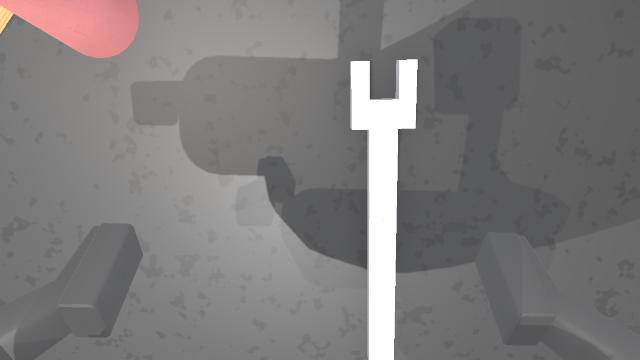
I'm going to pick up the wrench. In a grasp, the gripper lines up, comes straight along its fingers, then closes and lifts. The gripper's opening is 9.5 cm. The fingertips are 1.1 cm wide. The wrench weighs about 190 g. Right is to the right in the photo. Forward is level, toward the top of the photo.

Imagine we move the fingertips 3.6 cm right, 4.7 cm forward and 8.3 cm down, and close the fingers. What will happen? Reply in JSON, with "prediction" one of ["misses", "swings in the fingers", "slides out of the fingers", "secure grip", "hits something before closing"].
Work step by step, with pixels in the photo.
Open fingertips: [285, 66] and [500, 72]
Their height above the table: 2.8 cm
Way in: clear.
Between the pads: nothing. They close 1.9 cm short of it.
Answer: {"prediction": "misses"}

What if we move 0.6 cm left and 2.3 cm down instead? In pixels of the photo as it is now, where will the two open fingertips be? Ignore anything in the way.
[148, 212] and [435, 219]

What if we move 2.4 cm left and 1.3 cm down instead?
[78, 223] and [387, 230]

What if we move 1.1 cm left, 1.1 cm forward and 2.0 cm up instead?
[50, 229] and [471, 239]

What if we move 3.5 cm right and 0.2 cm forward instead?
[265, 231] and [605, 238]
